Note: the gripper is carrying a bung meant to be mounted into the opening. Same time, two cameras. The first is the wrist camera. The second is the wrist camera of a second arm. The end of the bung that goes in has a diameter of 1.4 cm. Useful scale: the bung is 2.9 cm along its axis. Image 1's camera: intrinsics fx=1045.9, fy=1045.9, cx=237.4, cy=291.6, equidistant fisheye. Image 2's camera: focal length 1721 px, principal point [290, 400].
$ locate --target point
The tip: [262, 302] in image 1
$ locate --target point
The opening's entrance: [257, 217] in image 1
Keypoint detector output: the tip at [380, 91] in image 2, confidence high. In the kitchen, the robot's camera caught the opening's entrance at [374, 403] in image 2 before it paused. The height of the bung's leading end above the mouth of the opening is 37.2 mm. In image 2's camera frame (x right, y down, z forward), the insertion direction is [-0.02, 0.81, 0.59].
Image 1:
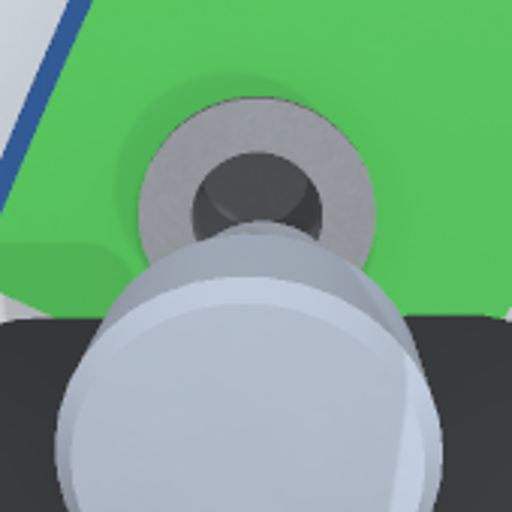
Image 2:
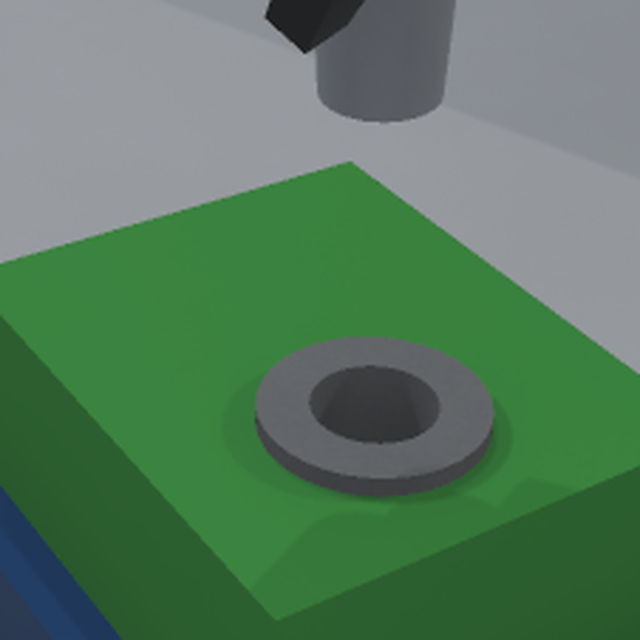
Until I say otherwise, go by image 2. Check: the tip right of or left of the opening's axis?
Left
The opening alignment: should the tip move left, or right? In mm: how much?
Right, 1 mm
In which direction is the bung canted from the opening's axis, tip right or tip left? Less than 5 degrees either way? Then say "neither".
neither
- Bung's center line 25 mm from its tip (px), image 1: [249, 443]
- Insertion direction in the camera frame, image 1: [0.01, -0.29, 0.96]
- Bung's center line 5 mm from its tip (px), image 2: [382, 44]
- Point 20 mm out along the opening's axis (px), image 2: [385, 247]
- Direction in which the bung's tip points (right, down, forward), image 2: [0.00, 0.78, 0.62]
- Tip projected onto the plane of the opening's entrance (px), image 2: [361, 398]
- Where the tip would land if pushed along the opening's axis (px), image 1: [257, 202]
